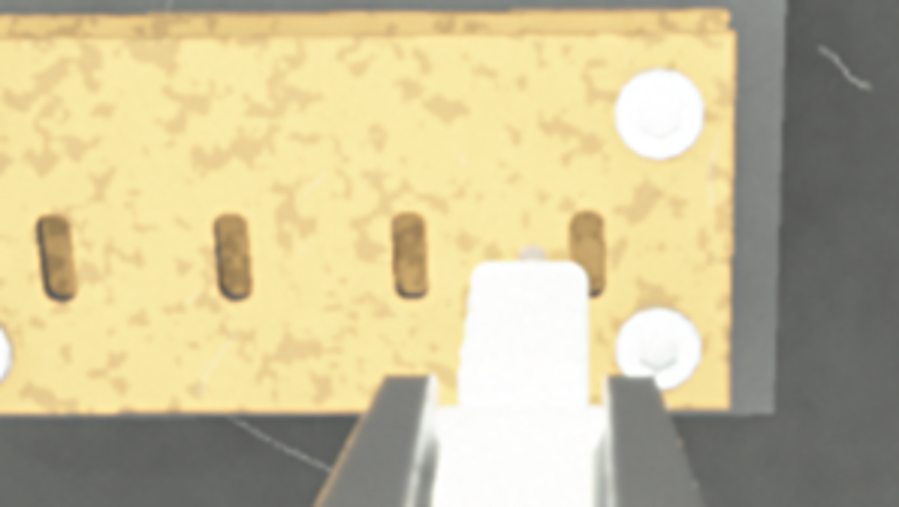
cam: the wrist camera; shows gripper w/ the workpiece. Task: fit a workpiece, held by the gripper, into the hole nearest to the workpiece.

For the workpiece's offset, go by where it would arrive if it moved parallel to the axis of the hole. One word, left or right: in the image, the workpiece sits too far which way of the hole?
left

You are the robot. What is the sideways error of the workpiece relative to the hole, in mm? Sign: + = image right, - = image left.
-4 mm

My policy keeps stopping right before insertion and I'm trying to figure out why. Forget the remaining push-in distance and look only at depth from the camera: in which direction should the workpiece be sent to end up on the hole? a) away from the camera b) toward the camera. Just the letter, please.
a

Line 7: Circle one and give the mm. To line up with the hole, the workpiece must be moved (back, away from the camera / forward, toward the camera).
Back, away from the camera, 1 mm

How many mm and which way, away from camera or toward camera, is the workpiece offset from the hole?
1 mm toward the camera.

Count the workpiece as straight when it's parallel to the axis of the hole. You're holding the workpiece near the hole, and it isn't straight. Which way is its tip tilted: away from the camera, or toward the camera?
toward
